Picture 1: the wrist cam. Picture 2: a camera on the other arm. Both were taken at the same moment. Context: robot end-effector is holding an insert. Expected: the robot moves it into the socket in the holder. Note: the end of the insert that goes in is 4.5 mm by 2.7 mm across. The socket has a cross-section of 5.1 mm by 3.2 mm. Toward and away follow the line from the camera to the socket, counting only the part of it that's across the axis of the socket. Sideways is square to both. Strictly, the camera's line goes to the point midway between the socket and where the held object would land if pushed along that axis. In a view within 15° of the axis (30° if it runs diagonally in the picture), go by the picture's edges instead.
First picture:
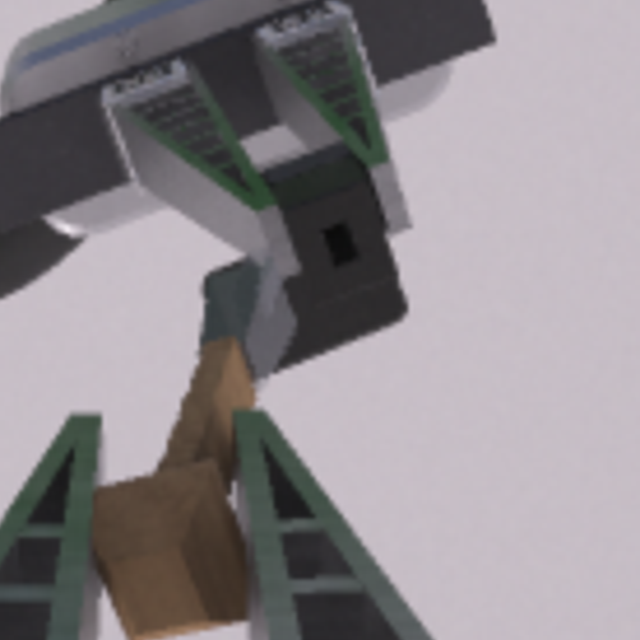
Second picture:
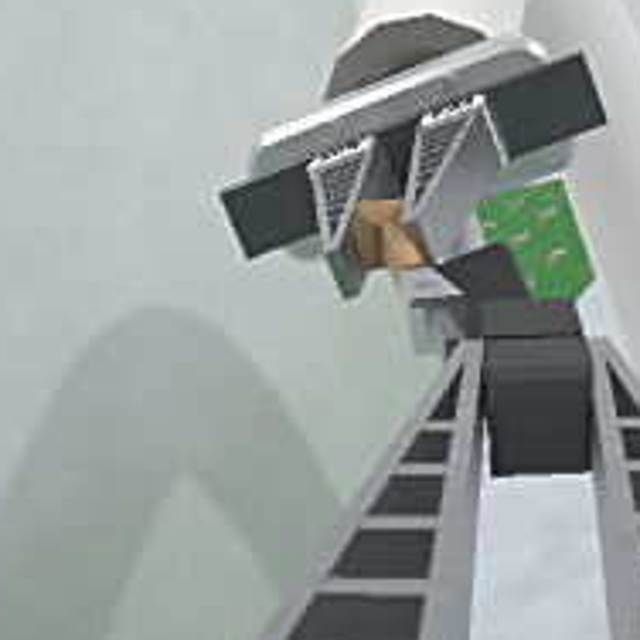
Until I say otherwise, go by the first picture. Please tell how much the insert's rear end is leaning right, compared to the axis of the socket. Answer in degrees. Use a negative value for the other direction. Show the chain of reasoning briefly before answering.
Leading end at [265, 265]
50 mm back along its center line: [204, 450]
If it were straight, that would be at [311, 426]
The difference has a component of 108.4 px left
At about 10.95 px/mm, that's 108.4 / 10.95 = 9.9 mm
Its rear end leans asin(9.9 / 50) = 11° that way, so its leading end points right
Answer: -11
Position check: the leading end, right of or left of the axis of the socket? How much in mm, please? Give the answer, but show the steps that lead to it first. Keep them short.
Leading end at [265, 265], socket at [340, 244]
Gap along the axis ≈ 3.6 mm
Pushed straight in, it lands at [262, 256]
Its miss has a component of 77.4 px left
Scale that way ≈ 7.96 px/mm
Offset = 77.4 / 7.96 = 9.7 mm
Answer: Left, 9.7 mm
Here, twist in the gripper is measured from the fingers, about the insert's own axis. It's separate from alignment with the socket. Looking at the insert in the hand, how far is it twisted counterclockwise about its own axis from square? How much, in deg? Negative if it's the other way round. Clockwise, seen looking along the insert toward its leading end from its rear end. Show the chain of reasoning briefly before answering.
Across its leading end, its midline runs from [255, 268] to [275, 262]
Square in the fingers, that would run from [254, 265] to [276, 265]
So it's rolled about 19° counterclockwise
Answer: 19
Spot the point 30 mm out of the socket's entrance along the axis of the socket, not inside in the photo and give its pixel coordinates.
[378, 322]
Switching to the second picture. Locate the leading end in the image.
[454, 353]
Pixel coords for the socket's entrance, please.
[528, 347]
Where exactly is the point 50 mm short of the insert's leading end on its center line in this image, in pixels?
[400, 258]
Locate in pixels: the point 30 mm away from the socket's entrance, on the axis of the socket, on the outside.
[517, 278]
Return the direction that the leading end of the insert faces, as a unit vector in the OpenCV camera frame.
[0.24, 0.23, -0.94]
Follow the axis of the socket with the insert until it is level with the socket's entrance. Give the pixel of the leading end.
[454, 364]
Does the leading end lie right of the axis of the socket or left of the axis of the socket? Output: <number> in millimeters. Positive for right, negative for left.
-9.8
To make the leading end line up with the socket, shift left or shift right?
Right
